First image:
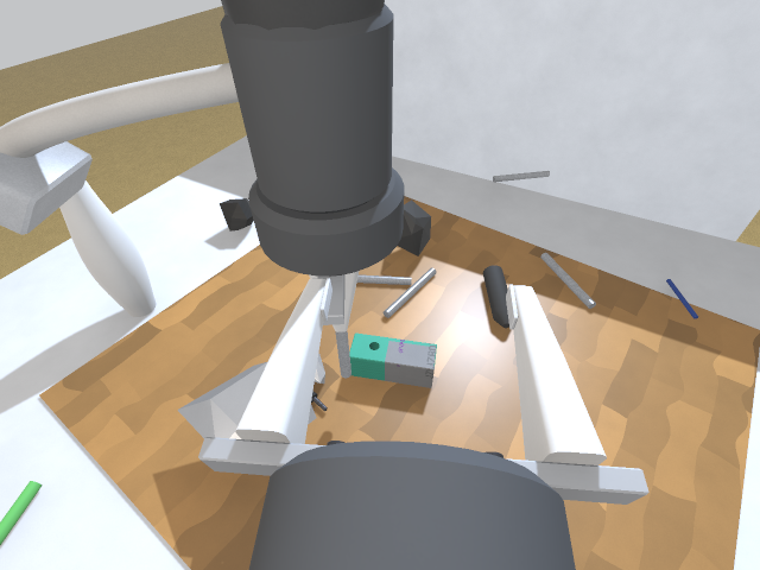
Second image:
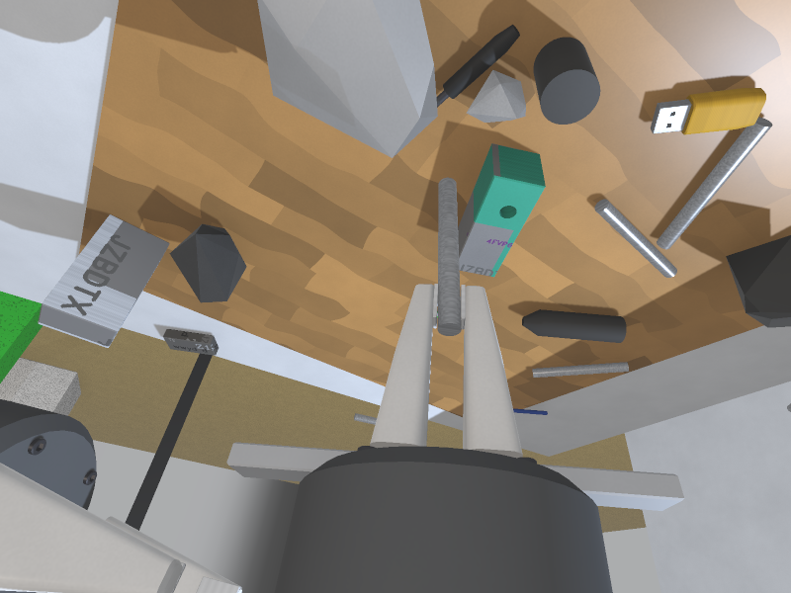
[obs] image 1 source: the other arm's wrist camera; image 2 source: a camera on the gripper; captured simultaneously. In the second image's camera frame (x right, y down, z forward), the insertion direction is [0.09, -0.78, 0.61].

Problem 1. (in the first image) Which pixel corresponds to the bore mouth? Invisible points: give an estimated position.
(374, 346)

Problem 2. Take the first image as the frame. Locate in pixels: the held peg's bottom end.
(346, 373)

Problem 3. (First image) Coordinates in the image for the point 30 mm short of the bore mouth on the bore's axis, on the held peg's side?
(373, 320)

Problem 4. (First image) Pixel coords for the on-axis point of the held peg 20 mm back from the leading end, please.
(344, 356)

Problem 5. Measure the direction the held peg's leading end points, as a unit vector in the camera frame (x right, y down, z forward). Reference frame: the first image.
[0.02, 0.74, 0.68]

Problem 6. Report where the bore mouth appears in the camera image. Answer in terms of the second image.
(508, 212)

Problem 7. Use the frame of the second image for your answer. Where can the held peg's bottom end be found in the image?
(447, 184)

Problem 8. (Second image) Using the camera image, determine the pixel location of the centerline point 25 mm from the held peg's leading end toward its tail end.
(448, 224)

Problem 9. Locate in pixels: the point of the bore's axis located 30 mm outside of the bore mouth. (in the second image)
(512, 258)

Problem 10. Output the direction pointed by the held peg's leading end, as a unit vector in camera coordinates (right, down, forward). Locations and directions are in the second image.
[0.05, -0.78, 0.62]

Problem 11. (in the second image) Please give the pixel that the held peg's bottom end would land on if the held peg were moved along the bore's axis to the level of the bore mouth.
(447, 173)

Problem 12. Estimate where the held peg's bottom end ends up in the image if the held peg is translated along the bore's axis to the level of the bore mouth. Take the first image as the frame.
(346, 379)

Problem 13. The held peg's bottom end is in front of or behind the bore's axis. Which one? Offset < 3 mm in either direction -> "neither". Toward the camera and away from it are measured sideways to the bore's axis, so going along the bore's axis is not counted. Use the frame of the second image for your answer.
In front

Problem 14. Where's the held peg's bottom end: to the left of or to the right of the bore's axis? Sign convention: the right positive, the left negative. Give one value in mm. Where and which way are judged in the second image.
-26.8

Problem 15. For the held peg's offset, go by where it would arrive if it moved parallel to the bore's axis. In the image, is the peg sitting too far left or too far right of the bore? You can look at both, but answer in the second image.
Left

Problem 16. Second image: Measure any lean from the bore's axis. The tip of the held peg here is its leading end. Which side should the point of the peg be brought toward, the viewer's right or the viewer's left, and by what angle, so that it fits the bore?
The viewer's right, 2°
